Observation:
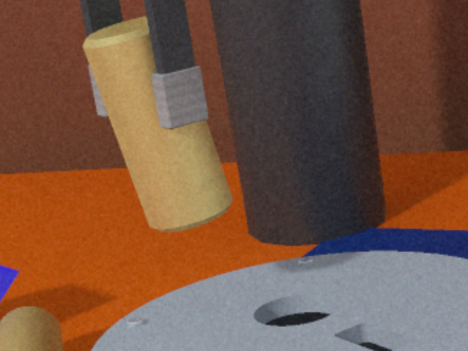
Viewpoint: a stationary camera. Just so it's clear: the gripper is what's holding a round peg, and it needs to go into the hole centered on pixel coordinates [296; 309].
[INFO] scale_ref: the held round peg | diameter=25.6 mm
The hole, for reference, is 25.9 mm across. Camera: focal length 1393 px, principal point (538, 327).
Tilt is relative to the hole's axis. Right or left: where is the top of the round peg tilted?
left
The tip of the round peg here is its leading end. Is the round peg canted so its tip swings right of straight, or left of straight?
Right
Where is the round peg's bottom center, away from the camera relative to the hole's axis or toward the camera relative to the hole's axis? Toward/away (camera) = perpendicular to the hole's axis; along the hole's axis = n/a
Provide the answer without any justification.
Away
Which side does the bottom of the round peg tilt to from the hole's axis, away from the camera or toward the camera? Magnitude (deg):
0°
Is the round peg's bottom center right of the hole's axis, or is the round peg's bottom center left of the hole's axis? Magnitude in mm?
25.6 mm left
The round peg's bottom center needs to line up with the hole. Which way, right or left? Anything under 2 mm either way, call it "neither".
Right
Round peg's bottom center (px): (192, 216)
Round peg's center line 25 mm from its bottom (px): (164, 137)
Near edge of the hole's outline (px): (300, 324)
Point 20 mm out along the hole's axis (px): (286, 247)
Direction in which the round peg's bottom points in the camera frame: [0.23, 0.88, 0.41]
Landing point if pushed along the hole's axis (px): (209, 311)
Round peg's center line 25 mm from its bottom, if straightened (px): (178, 134)
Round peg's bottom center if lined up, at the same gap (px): (281, 213)
